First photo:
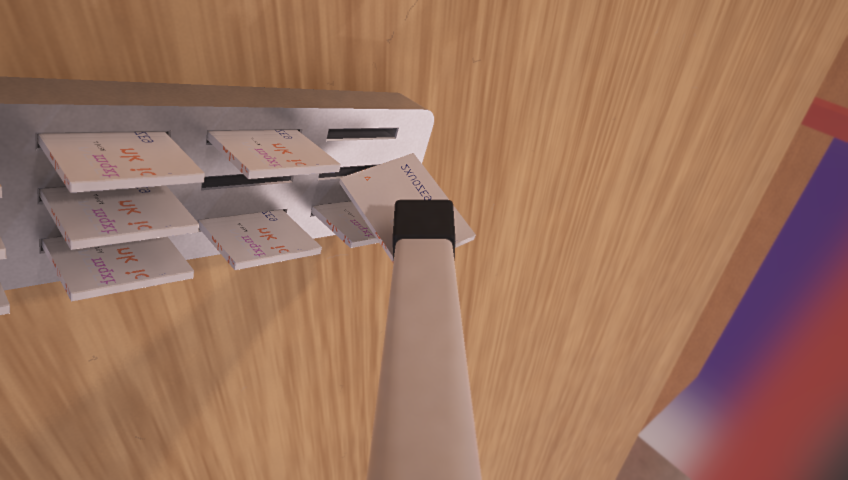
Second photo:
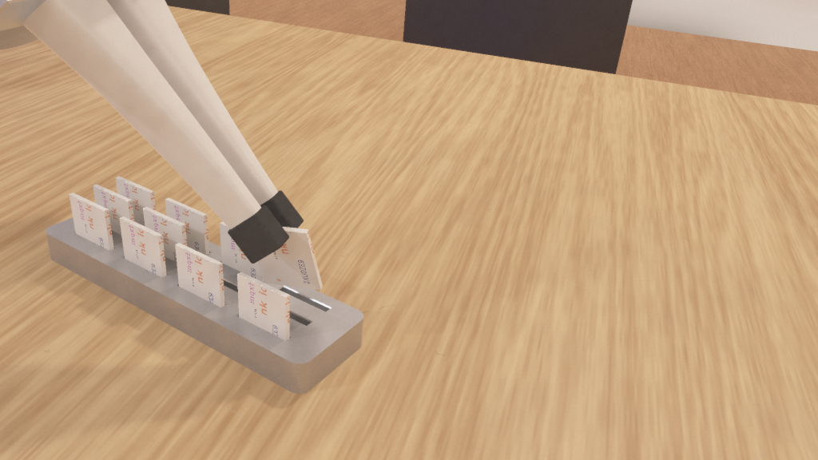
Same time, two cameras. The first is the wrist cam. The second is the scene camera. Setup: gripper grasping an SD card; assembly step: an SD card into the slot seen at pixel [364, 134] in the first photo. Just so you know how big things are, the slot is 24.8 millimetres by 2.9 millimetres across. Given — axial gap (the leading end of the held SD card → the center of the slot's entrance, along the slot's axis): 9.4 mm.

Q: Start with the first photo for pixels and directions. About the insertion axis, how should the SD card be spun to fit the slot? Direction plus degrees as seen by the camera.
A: CW 19°
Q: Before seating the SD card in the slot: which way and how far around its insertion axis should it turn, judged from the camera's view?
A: clockwise 19°
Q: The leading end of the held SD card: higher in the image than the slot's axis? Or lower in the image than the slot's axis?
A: lower
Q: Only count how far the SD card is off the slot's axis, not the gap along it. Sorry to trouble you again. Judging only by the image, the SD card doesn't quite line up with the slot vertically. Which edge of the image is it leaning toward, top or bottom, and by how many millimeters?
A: Bottom, 5.5 mm
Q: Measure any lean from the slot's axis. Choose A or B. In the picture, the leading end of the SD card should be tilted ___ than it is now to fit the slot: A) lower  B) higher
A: A
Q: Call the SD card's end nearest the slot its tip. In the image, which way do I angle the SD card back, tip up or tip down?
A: Tip down
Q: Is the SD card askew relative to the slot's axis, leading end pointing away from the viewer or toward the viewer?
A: toward
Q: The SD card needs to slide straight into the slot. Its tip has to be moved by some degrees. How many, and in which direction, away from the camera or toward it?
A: 10 degrees, away from the camera.
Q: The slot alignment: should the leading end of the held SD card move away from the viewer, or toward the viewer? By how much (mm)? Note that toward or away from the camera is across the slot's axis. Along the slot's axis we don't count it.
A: toward, 2.2 mm
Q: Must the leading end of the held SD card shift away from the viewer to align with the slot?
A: no
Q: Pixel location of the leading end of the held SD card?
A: x=377, y=167
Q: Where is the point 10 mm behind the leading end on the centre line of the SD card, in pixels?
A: x=395, y=192
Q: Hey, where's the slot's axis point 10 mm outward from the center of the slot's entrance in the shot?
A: x=385, y=148
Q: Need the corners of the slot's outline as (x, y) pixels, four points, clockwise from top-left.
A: x=329, y=129, x=397, y=128, x=395, y=137, x=327, y=139
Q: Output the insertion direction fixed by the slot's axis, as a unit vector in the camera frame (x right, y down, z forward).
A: [-0.65, -0.51, 0.56]
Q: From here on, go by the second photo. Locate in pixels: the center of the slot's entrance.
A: x=304, y=298
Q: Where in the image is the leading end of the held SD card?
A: x=293, y=284
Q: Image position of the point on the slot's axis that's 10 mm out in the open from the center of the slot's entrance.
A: x=304, y=277
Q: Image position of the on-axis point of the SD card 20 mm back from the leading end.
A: x=283, y=250
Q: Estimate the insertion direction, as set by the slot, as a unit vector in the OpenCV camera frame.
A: [-0.08, 0.87, 0.48]
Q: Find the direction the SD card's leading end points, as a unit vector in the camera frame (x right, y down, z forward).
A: [0.08, 0.71, 0.70]
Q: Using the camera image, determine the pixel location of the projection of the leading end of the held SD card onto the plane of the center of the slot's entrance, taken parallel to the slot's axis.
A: x=293, y=304
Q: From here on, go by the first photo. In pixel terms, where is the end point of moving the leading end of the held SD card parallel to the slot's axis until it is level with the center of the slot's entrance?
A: x=357, y=152
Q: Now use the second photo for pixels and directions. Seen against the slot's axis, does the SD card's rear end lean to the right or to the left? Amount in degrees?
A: left, 11°
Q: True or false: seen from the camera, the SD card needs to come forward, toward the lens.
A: False
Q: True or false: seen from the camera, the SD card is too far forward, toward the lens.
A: True
